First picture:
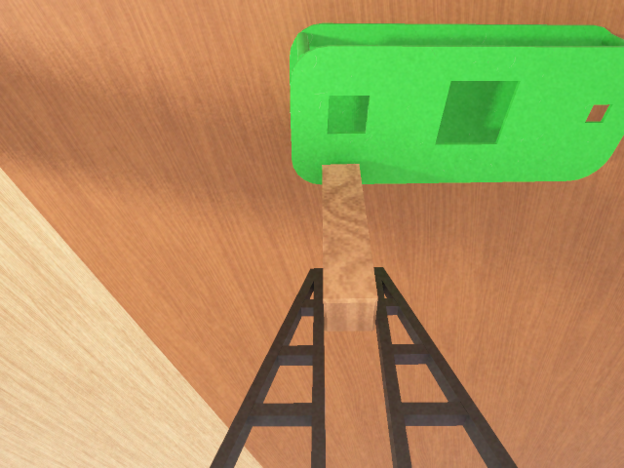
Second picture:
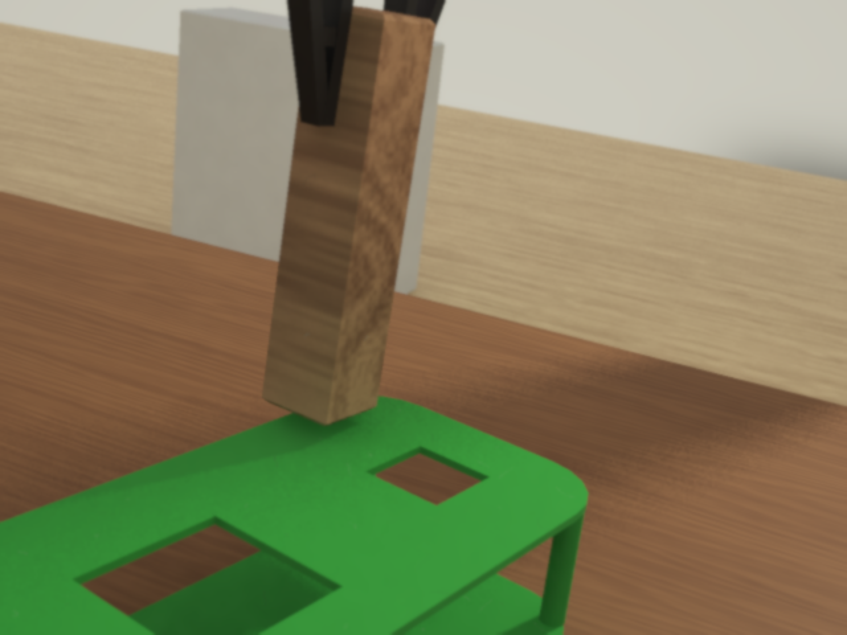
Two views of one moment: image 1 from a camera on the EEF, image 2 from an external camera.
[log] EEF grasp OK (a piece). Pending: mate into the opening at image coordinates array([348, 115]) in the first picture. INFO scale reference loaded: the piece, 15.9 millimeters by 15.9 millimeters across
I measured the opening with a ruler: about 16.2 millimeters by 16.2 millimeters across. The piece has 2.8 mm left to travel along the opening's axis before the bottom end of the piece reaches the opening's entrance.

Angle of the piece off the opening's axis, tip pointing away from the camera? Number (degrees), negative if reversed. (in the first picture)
1
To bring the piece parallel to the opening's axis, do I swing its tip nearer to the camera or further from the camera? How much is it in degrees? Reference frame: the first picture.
1° nearer
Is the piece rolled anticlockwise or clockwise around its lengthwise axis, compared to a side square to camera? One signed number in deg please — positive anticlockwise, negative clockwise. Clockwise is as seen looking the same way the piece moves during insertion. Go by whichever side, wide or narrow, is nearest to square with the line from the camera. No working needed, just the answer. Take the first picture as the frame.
-4
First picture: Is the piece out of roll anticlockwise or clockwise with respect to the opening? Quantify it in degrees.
4° anticlockwise
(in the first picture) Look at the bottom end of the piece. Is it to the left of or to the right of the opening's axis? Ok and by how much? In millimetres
9.0 mm left
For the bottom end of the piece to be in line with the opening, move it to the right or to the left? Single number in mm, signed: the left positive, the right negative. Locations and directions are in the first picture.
-9.0
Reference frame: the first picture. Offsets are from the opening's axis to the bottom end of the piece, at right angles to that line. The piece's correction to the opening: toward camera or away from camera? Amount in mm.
Toward camera, 27.0 mm.
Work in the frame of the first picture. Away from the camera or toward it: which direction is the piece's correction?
Toward the camera.
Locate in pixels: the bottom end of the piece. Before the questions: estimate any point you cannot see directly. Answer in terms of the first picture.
(340, 178)
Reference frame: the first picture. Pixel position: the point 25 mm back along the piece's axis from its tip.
(342, 213)
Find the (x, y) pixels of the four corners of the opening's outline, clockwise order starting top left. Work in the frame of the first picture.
(328, 95), (370, 95), (365, 133), (327, 133)
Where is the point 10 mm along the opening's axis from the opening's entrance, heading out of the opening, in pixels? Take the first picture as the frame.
(351, 127)
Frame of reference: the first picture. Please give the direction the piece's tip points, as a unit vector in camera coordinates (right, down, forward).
[0.01, -0.67, 0.75]
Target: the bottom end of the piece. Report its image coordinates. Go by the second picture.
(319, 406)
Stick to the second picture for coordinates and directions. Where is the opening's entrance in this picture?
(428, 474)
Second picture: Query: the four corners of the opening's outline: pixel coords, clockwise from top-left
(365, 471), (420, 446), (490, 476), (436, 505)
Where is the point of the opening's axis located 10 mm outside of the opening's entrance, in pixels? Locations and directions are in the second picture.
(434, 424)
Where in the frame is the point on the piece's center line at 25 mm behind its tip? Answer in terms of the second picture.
(336, 283)
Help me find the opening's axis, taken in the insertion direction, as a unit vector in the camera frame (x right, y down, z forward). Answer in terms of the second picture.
[-0.11, 0.94, 0.34]
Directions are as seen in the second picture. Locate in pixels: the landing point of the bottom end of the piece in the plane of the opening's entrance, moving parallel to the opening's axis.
(318, 419)
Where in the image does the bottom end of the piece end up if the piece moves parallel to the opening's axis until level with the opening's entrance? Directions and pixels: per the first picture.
(339, 175)
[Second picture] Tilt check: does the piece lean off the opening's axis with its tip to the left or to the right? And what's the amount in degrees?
2° left
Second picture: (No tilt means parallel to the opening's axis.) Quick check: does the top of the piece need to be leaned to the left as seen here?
Yes.
